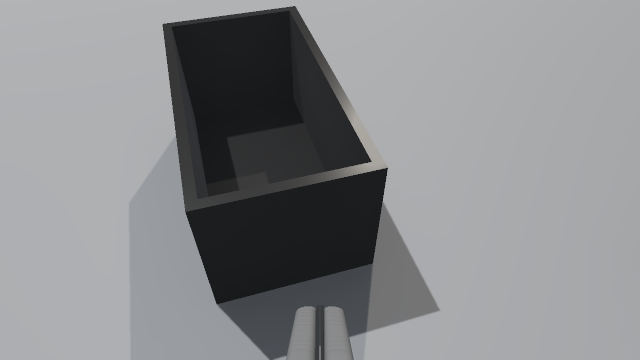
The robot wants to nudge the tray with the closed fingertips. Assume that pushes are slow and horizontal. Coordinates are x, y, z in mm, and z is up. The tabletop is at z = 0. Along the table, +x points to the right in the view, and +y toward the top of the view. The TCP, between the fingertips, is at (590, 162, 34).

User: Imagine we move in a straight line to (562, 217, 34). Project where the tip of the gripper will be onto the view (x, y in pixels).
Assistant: (247, 180)

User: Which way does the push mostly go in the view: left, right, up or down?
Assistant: up

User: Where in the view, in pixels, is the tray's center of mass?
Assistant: (262, 144)

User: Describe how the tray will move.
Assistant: It slides, and turns clockwise by about 10° (seen from above).

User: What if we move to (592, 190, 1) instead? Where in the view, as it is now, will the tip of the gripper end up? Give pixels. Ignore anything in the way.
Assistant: (326, 288)
